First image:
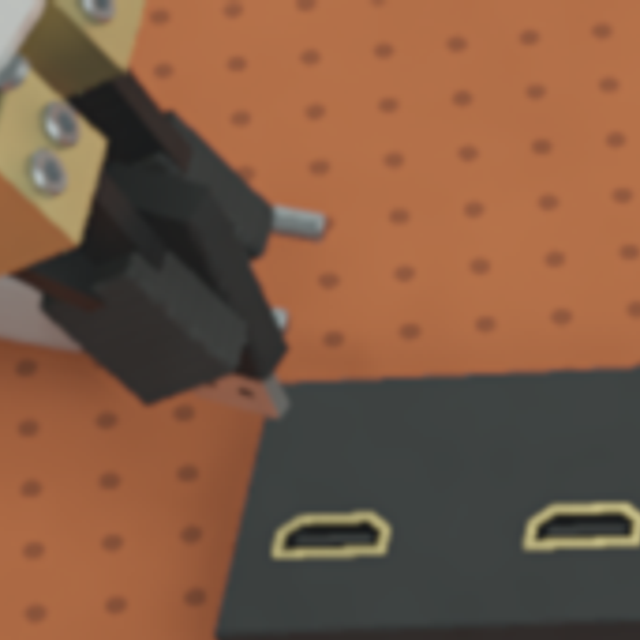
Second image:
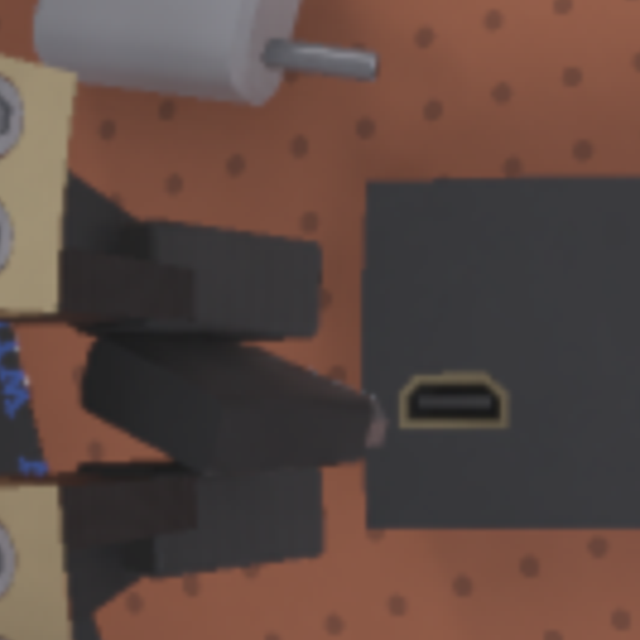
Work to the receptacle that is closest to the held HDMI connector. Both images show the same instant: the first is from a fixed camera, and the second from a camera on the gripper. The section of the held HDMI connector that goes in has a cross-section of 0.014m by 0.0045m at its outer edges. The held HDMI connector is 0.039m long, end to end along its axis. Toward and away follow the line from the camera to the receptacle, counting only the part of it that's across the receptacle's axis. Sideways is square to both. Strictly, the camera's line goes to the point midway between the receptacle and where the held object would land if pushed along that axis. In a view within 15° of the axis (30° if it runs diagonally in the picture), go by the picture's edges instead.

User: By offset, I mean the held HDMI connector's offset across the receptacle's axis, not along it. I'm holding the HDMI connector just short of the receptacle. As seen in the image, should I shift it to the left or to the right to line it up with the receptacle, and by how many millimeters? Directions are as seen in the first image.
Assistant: To the right, 2.2 mm

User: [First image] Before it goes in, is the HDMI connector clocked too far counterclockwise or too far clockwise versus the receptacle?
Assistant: clockwise

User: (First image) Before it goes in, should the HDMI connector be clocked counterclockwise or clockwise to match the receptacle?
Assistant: counterclockwise

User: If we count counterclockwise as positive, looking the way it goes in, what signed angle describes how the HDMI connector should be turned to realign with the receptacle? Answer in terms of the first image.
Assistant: 19.8°

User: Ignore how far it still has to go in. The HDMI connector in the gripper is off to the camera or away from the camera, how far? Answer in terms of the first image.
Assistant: Away from the camera, 1.8 mm.

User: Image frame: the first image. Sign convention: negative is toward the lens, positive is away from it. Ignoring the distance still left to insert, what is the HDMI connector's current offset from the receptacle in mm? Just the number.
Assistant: 1.8

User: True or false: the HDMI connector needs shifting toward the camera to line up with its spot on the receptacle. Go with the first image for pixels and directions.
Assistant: True
